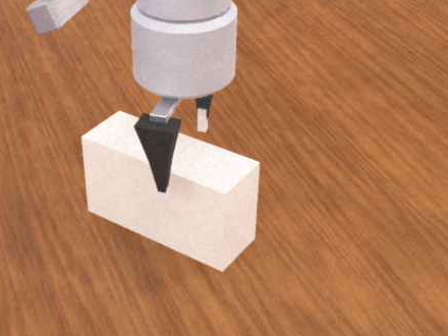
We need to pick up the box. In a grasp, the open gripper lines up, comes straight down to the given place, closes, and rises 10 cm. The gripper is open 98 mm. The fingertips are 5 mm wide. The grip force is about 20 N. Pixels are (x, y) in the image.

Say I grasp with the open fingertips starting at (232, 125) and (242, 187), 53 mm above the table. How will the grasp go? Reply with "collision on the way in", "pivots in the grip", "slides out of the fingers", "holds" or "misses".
collision on the way in
